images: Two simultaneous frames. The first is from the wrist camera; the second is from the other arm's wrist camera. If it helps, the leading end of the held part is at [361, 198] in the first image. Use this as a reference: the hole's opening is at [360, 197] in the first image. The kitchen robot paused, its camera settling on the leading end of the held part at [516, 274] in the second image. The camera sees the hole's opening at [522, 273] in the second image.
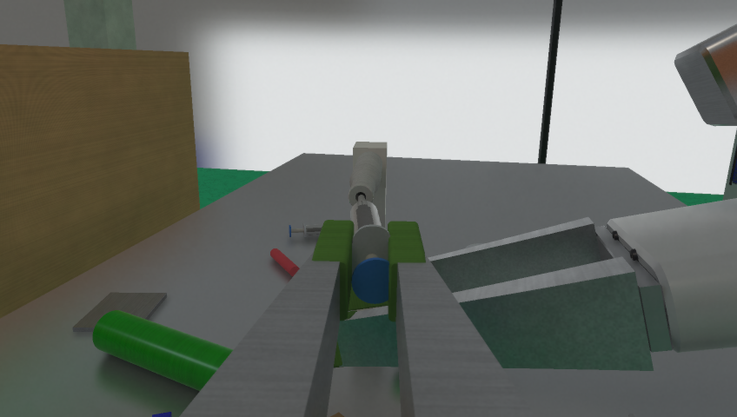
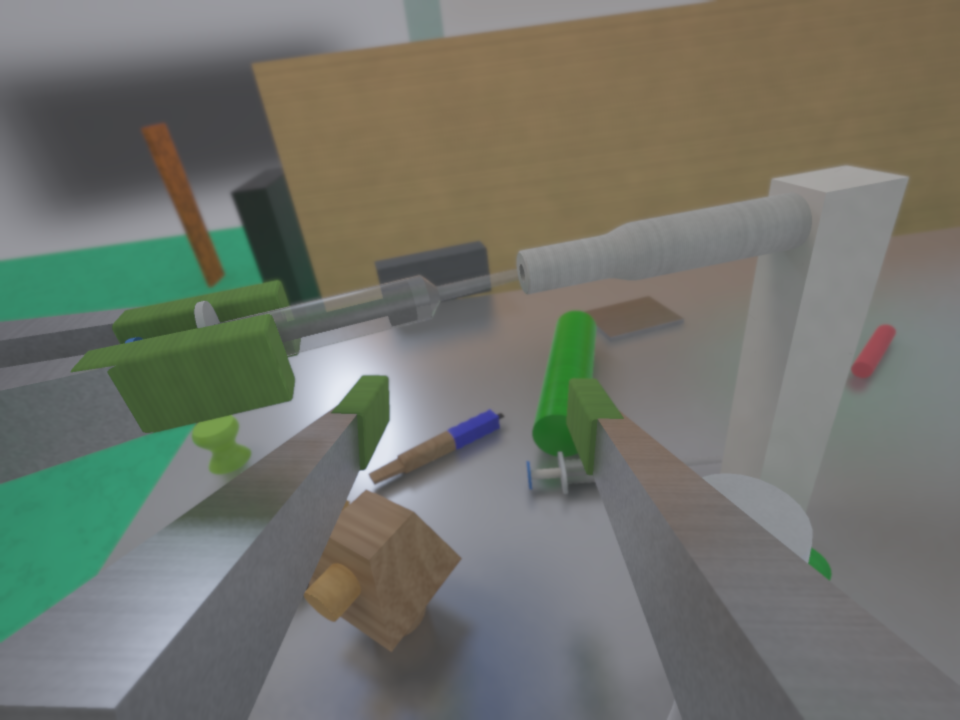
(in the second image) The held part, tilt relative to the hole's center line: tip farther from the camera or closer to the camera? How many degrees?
6° farther

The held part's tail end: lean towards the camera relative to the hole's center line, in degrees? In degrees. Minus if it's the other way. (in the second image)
+6

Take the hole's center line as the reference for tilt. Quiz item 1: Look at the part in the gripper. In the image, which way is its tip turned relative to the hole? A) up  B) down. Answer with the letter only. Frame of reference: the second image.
A

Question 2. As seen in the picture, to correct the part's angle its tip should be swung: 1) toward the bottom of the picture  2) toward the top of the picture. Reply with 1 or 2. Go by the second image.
1
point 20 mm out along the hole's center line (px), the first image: [357, 210]
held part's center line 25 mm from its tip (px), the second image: [417, 299]
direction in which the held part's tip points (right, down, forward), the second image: [0.94, -0.27, 0.21]
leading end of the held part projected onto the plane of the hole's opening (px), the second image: [522, 273]
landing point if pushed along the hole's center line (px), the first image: [361, 197]
